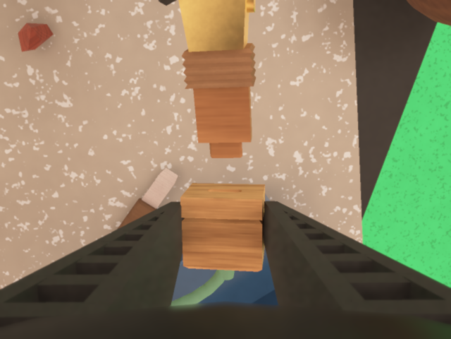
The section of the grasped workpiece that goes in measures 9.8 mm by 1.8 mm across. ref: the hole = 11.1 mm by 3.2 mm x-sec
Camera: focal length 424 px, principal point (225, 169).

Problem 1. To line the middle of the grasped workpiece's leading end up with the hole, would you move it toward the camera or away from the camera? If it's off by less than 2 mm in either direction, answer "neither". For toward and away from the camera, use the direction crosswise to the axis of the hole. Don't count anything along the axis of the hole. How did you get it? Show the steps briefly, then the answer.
Tip at (226, 157), hole at (224, 190)
Gap along the axis ≈ 12.1 mm
Pushed straight in, it lands at (227, 195)
Its miss has a component of 5.1 px toward the camera
Scale that way ≈ 0.9 px/mm
Offset = 5.1 / 0.9 = 5.7 mm
=> Away
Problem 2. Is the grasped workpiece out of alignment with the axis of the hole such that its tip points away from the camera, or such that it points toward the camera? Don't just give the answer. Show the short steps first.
If it were straight, the grasped workpiece would be seen about 79° from end-on
It's seen about 69° from end-on
Its back end leans 79 - 69 = 10° toward the camera, so its tip points away from the camera
=> Away
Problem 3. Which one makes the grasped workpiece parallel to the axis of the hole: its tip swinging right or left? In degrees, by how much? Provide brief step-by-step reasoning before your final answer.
Tip at (226, 157)
30 mm back along its center line: (219, 54)
If it were straight, that would be at (224, 53)
The difference has a component of 4.8 px left
At about 3.59 px/mm, that's 4.8 / 3.59 = 1.3 mm
Its back end leans asin(1.3 / 30) = 2° that way, so its tip points right
=> Left, 2°
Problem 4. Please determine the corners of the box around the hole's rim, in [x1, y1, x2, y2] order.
[207, 189, 241, 192]
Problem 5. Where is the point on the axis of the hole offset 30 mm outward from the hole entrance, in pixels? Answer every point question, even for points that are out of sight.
(222, 95)
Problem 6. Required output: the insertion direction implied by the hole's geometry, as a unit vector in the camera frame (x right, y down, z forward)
[0.02, 0.97, 0.23]
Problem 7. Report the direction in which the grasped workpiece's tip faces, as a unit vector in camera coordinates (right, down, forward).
[0.06, 0.92, 0.39]
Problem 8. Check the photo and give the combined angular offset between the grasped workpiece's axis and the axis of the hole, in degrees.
10°
